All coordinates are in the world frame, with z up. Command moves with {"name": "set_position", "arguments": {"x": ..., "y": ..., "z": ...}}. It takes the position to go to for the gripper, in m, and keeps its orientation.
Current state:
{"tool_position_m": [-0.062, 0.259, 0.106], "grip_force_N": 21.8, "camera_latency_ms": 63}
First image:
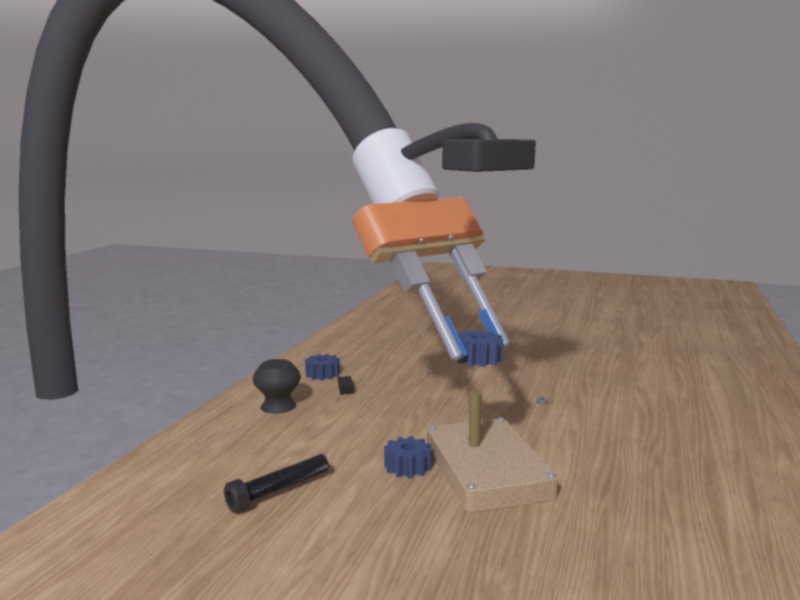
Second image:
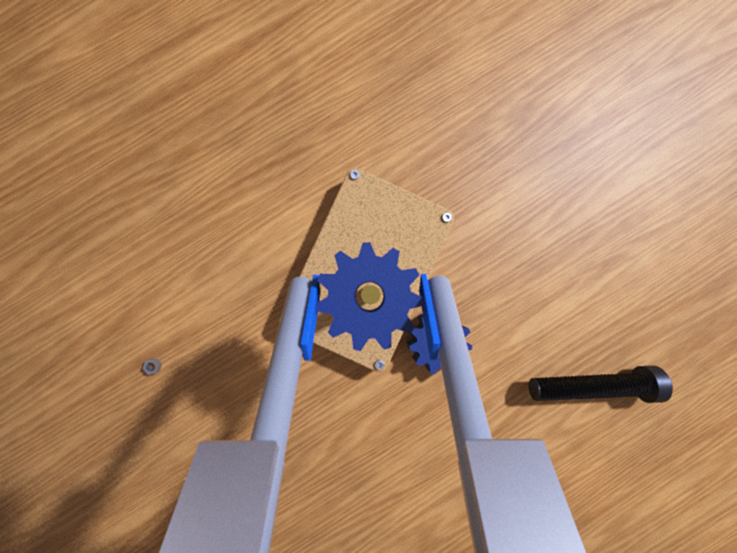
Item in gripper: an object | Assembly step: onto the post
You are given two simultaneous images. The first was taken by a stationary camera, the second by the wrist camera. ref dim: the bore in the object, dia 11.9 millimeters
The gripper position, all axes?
[-0.062, 0.259, 0.106]

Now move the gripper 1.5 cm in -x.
{"name": "set_position", "arguments": {"x": -0.077, "y": 0.259, "z": 0.106}}
